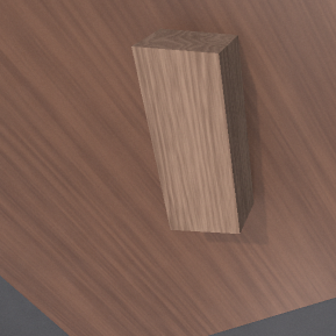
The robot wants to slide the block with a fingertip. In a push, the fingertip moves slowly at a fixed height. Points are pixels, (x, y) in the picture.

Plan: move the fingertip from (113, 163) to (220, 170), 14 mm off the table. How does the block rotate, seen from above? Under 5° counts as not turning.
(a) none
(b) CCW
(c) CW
b
